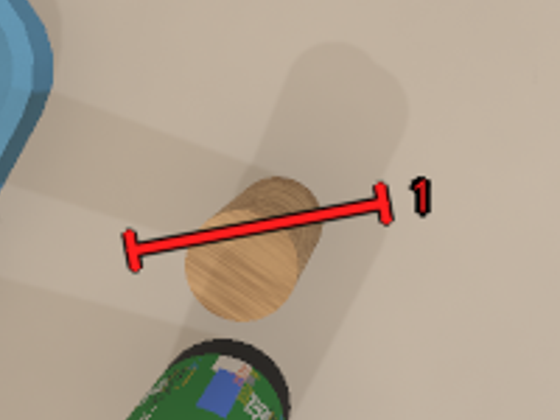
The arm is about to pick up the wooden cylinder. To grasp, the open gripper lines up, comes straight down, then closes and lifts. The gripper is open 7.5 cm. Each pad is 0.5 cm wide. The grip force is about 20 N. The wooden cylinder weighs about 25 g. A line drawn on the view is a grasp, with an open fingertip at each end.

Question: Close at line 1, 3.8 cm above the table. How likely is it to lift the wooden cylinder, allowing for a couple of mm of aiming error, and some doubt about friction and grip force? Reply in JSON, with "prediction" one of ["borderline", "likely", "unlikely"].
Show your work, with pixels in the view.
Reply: Open fingertips: (132, 250) and (383, 203)
Way in: clear.
The fingers overlap it by 1.9 cm from their tips.
Width at the pads: 2.9 cm
Once gripped, the pads press on it about 20° from head-on.
Weight: about 25 g
Center of mass: (261, 241), 0.6 cm horizontally from the middle of where it's gripped
The pads can hold that.
Answer: {"prediction": "likely"}
